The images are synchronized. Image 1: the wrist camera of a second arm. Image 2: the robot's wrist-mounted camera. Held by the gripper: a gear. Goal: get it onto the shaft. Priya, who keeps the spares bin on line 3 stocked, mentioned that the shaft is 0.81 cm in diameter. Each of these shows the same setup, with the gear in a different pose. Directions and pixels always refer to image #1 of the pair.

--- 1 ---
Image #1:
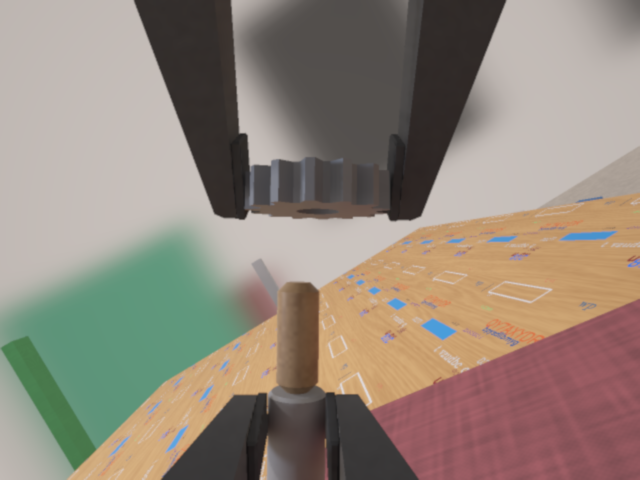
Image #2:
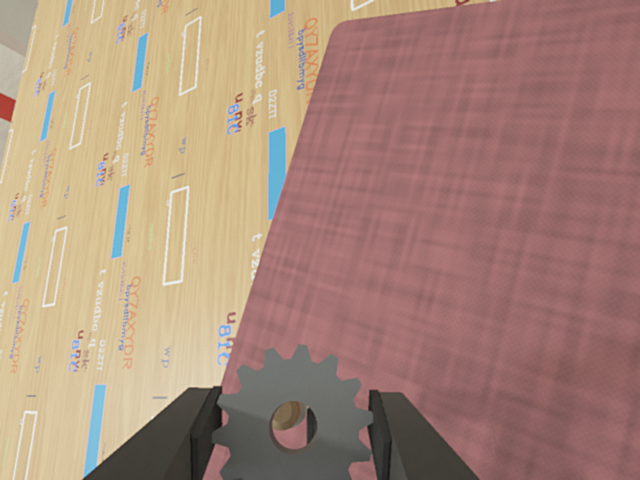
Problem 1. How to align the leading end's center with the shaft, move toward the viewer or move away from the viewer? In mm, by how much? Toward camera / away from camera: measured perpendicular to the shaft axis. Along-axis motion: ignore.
Away, 1.5 mm
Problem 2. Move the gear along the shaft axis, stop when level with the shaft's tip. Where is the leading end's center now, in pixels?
(316, 282)
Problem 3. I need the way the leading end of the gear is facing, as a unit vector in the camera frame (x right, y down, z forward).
[-0.01, 1.00, -0.07]

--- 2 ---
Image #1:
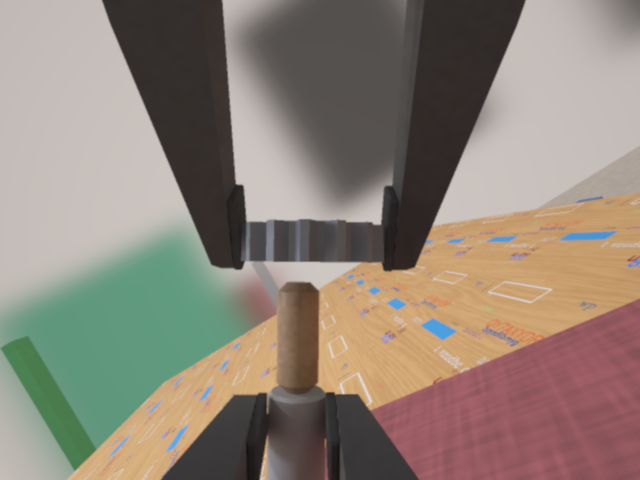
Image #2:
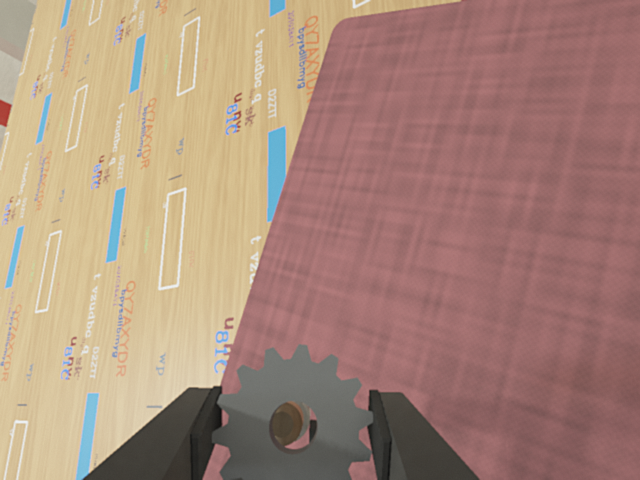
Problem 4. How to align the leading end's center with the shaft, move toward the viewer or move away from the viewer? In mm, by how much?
Toward, 0.3 mm
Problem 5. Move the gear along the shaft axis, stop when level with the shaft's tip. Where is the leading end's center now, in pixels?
(312, 282)
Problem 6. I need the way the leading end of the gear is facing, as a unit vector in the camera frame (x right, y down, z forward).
[-0.01, 1.00, -0.05]

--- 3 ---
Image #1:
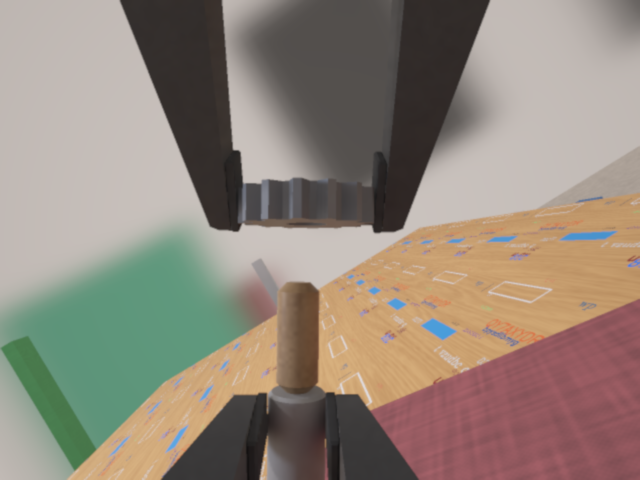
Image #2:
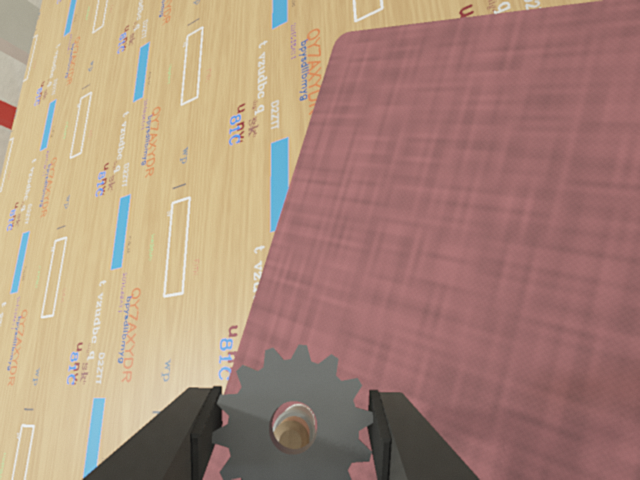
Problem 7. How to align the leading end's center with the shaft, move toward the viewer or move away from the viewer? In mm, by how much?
Toward, 4.1 mm
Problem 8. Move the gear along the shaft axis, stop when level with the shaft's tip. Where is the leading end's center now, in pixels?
(305, 281)
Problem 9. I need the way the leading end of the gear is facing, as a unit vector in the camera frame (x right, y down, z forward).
[-0.01, 1.00, -0.04]

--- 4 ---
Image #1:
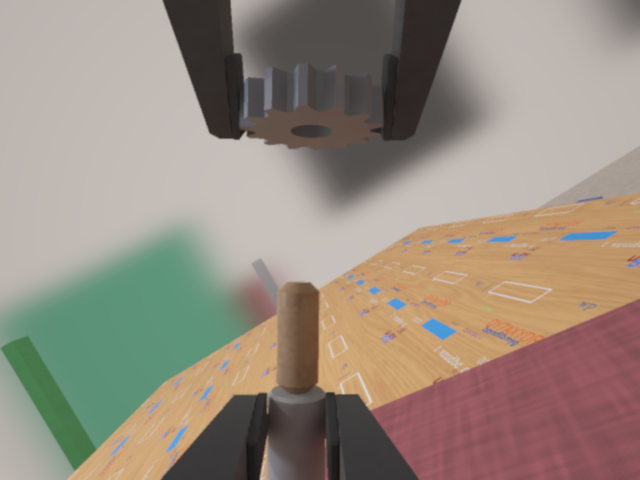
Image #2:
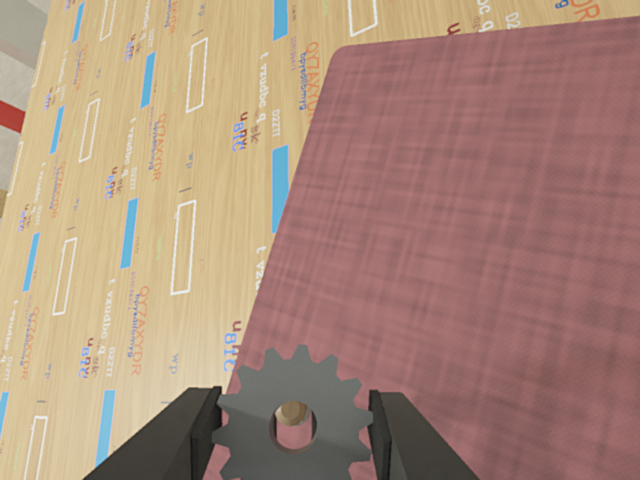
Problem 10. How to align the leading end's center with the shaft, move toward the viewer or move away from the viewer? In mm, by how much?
Away, 1.5 mm
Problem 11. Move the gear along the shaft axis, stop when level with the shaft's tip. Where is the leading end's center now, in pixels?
(309, 282)
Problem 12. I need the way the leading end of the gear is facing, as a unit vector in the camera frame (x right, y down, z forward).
[-0.01, 1.00, -0.05]

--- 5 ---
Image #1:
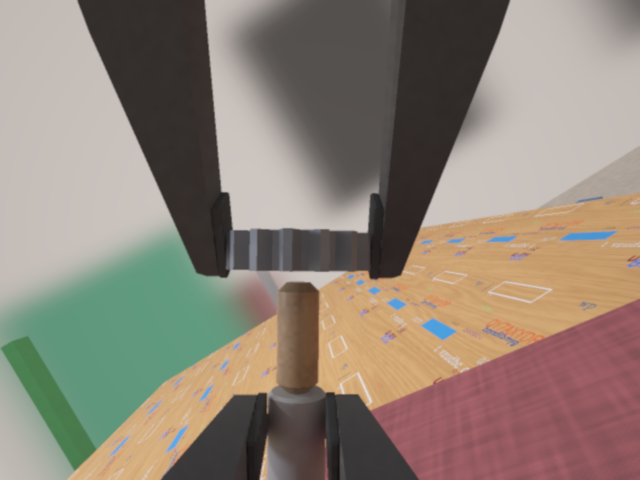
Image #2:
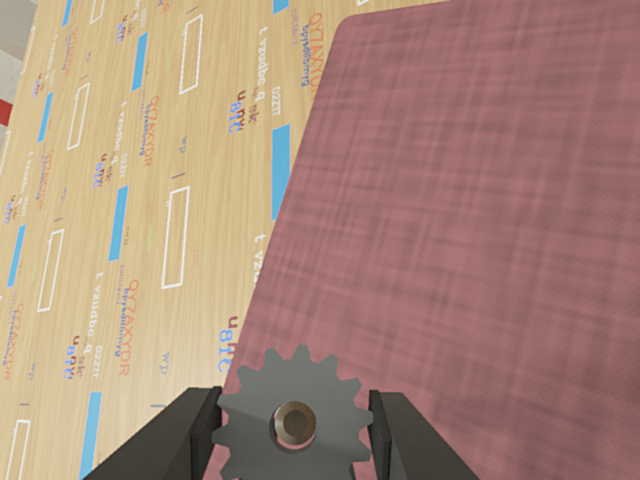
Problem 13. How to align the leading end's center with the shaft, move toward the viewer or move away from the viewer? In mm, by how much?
0.0 mm
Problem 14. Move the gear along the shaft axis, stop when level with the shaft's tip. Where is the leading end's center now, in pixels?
(298, 282)
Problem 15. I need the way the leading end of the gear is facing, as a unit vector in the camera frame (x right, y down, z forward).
[-0.01, 1.00, -0.05]
